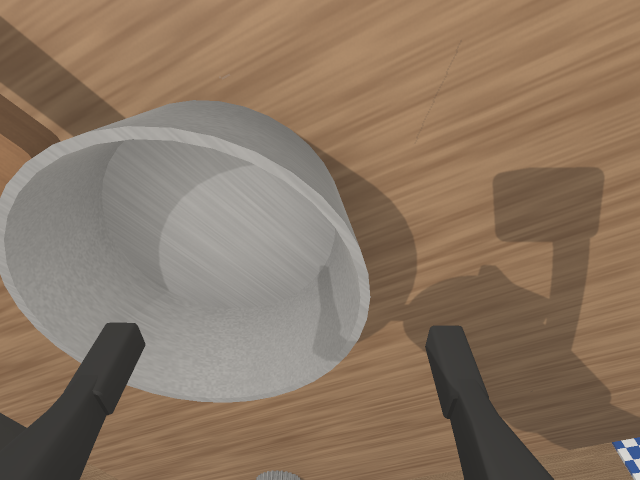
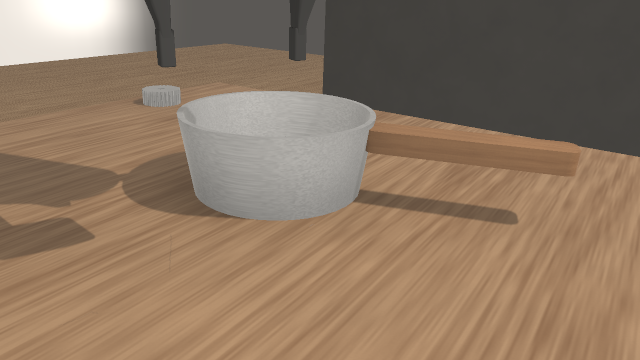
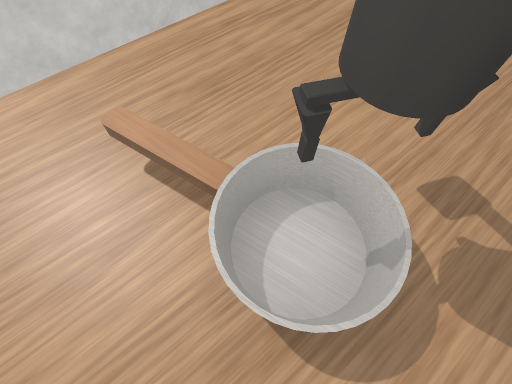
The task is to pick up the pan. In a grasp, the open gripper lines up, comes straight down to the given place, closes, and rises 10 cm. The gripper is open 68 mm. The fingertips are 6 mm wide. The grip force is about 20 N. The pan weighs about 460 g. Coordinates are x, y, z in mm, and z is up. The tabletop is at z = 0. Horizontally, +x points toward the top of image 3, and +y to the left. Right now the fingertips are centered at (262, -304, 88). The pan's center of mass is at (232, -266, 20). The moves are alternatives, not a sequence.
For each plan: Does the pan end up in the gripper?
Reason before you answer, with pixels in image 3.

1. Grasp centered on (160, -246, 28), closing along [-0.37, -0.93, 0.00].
Open fingertips: (215, 319) and (322, 366)
Their height above the table: 28 mm
Way in: clear.
Between the pads: nothing. They close 6 mm to the side of it.
Answer: No.

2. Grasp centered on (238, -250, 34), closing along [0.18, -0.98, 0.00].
Open fingertips: (223, 226) and (317, 211)
Their height above the table: 34 mm
Way in: a finger hits the pan at (211, 212).
Answer: No.
